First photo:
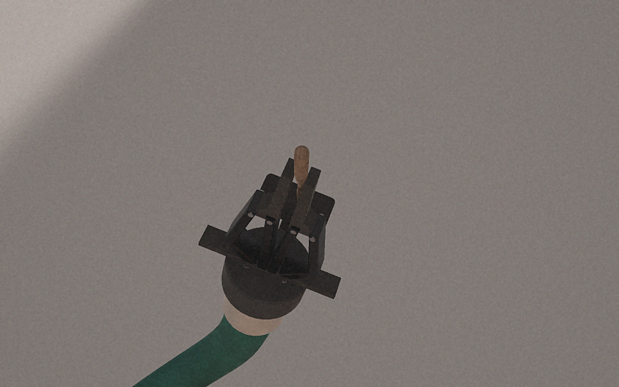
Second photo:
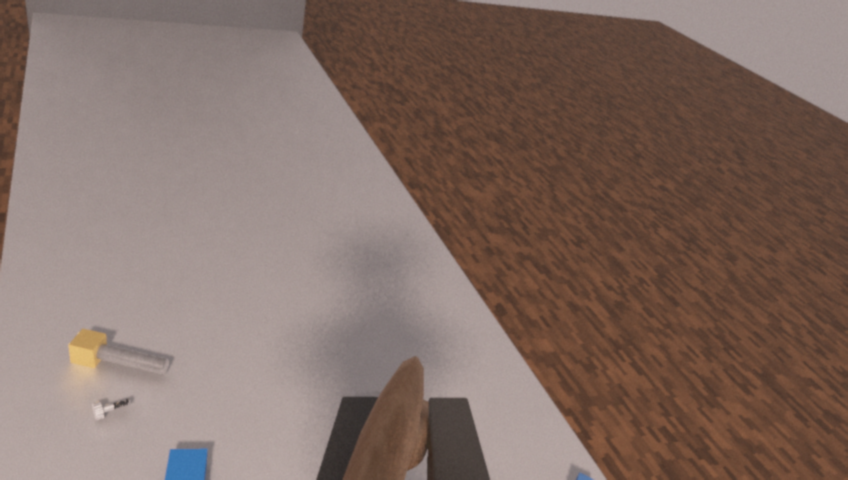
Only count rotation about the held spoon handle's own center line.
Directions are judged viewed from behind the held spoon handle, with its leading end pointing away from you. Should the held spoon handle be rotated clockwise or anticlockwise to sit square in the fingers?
anticlockwise

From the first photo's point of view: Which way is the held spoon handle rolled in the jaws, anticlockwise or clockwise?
anticlockwise
